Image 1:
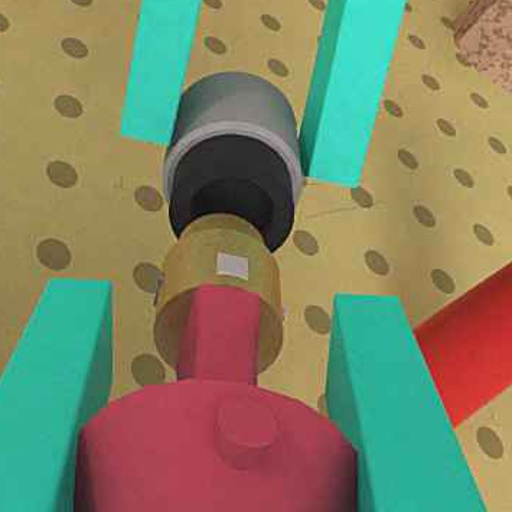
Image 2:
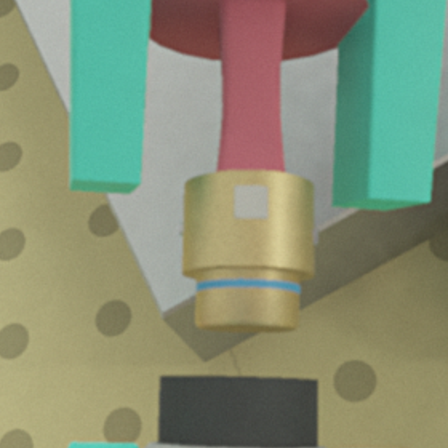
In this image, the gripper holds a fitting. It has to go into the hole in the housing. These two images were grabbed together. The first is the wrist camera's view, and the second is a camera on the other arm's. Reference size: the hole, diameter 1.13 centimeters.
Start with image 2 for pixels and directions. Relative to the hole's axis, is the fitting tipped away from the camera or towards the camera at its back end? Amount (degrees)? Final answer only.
0.6° away

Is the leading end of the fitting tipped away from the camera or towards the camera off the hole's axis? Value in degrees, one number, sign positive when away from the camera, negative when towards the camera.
-0.6

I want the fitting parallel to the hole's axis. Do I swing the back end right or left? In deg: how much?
0.1° right

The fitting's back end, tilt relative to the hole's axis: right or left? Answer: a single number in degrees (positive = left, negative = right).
0.1

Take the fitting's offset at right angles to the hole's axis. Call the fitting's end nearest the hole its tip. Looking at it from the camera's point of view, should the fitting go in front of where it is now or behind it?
front
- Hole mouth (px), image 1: (231, 214)
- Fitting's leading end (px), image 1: (221, 248)
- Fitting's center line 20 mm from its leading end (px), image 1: (217, 366)
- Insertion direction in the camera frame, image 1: [0.05, -0.43, 0.90]
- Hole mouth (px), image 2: (238, 378)
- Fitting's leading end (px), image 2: (247, 328)
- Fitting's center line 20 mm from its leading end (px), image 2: (249, 146)
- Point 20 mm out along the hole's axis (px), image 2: (241, 188)
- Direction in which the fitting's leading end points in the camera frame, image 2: [-0.02, 0.98, -0.20]
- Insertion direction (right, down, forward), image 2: [-0.02, 0.98, -0.19]
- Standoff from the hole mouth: 0.0052 m
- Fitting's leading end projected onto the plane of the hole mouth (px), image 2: (246, 378)
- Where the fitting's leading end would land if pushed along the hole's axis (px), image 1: (221, 223)

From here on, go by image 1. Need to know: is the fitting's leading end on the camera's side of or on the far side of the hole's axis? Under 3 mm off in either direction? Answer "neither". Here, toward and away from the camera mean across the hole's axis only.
neither

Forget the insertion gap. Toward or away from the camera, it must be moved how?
Toward the camera
